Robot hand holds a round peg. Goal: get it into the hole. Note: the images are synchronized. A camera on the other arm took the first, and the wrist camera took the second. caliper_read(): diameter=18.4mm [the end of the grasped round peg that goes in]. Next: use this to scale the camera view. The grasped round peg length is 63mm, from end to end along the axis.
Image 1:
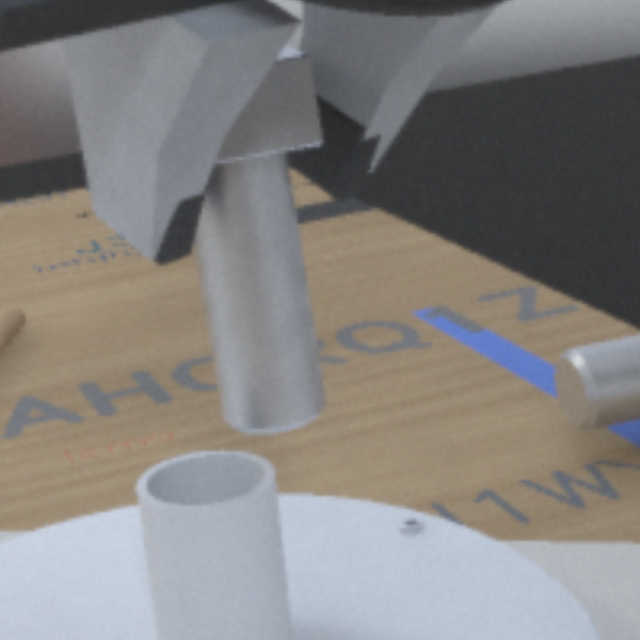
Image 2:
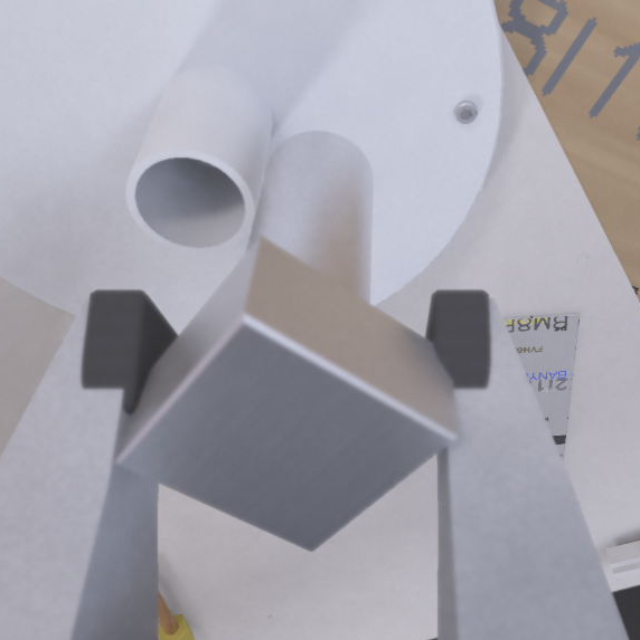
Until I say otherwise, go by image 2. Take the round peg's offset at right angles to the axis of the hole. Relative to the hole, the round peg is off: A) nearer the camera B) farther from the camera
A
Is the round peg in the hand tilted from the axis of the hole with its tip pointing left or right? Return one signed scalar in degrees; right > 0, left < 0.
+1
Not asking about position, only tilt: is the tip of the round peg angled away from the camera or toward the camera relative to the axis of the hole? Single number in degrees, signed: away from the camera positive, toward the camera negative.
+4
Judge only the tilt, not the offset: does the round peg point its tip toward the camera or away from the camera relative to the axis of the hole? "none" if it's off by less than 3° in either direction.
away
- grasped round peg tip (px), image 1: (276,418)
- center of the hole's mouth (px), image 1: (205,478)
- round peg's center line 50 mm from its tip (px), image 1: (229,140)
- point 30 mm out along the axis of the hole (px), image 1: (183,304)
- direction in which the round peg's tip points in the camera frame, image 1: [0.17, 0.96, 0.22]
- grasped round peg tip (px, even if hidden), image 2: (320,176)
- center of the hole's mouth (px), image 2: (190,204)
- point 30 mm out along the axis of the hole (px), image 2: (155,319)
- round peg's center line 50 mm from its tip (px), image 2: (293,372)
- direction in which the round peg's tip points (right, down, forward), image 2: [0.00, -0.64, 0.77]
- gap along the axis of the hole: 1 mm
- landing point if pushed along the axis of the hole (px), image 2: (320,173)
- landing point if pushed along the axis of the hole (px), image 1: (276,422)
